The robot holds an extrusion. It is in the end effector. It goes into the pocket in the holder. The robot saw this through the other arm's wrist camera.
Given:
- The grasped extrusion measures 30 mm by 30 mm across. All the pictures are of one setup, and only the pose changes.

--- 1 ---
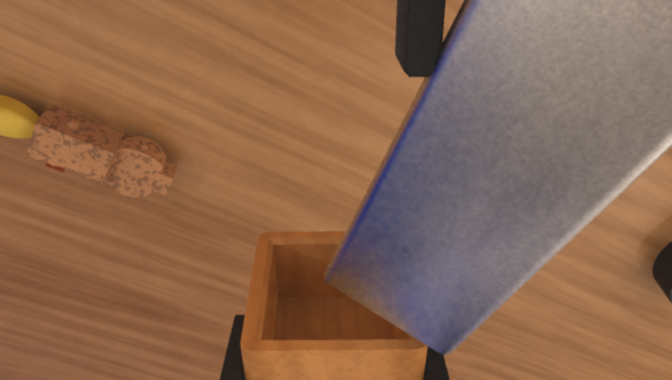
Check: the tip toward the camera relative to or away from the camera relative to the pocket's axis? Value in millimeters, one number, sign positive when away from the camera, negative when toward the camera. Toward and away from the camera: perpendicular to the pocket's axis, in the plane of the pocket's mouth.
-0.6

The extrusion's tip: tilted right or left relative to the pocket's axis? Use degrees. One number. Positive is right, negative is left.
-17

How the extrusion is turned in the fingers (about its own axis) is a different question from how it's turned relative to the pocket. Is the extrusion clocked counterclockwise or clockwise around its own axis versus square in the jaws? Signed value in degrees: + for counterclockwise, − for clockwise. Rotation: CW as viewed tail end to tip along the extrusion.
-28

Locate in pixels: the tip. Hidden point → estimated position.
(410, 266)

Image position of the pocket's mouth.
(333, 283)

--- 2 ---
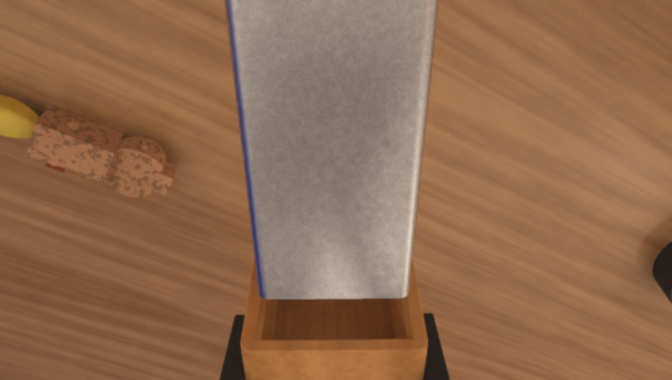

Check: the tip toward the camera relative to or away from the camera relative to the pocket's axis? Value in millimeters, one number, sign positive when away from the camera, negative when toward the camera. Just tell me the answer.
0.0

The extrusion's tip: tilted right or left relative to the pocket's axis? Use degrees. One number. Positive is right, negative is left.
0

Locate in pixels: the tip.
(333, 248)

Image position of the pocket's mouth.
(333, 283)

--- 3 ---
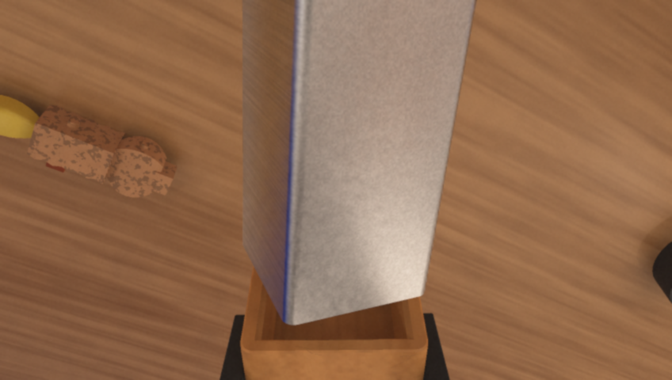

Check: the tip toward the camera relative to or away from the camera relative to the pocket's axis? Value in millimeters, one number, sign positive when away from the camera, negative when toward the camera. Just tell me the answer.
-5.7

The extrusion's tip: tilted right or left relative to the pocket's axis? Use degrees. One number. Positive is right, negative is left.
-4

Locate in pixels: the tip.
(329, 266)

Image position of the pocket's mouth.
(333, 283)

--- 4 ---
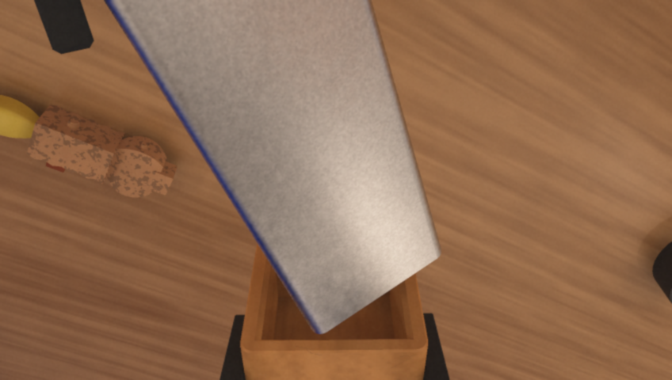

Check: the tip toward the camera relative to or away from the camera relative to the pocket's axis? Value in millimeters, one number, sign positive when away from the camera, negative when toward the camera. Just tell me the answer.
-2.6

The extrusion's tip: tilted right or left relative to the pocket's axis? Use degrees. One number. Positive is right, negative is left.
+17

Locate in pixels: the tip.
(346, 248)

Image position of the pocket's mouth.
(333, 283)

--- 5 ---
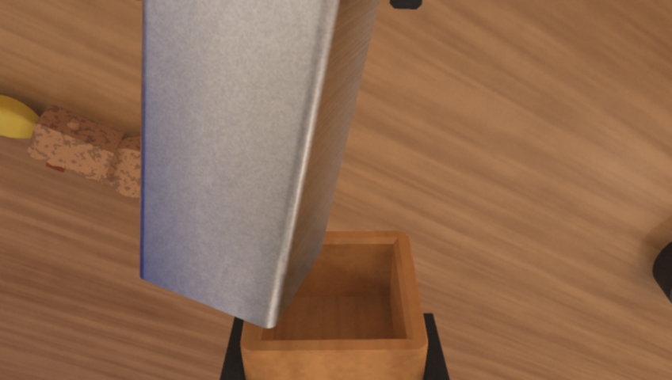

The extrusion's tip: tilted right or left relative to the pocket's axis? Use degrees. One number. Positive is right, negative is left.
-12

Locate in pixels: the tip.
(237, 259)

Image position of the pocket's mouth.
(333, 283)
